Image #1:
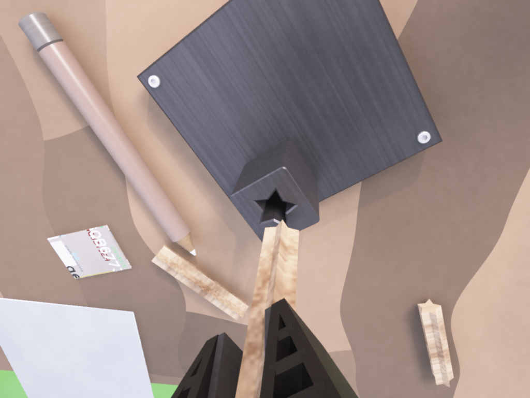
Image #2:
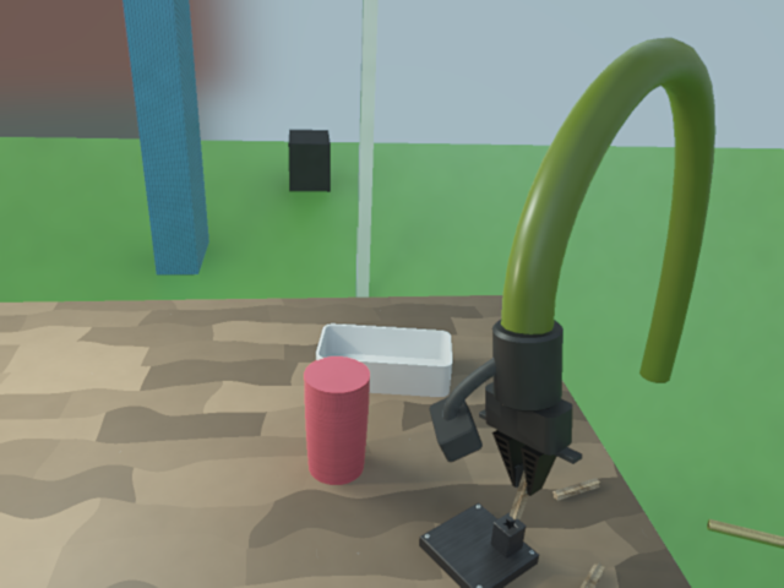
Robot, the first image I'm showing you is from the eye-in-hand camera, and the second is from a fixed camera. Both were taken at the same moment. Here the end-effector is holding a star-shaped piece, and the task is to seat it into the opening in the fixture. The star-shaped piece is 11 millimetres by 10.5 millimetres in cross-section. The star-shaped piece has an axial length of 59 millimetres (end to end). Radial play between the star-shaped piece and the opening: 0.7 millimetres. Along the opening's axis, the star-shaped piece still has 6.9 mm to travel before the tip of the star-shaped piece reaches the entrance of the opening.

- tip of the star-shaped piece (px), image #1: [281, 233]
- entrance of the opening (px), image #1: [274, 209]
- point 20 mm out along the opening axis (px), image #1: [267, 243]
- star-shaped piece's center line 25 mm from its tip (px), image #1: [275, 294]
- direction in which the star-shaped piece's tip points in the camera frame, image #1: [0.11, -0.57, 0.81]
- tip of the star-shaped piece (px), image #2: [515, 516]
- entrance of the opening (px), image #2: [510, 523]
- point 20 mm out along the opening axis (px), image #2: [512, 508]
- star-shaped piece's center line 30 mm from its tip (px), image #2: [522, 492]
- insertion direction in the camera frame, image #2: [-0.04, 0.90, 0.44]
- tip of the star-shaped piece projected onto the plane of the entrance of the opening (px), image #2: [514, 521]
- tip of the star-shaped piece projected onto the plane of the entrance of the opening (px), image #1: [283, 222]
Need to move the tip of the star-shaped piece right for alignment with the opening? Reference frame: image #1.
no
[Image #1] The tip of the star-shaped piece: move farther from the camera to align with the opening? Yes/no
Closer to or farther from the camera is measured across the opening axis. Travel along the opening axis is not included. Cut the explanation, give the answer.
no
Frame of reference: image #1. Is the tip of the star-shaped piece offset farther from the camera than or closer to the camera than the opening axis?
farther
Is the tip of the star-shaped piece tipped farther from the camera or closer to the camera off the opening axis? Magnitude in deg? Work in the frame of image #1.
closer, 7 deg
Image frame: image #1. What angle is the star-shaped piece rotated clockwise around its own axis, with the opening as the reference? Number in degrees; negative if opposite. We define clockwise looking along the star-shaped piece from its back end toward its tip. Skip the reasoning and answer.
-1
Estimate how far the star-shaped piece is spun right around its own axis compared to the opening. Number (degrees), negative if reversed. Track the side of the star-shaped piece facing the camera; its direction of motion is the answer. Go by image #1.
-1
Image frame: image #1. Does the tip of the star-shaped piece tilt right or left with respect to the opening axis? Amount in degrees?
left, 1 deg
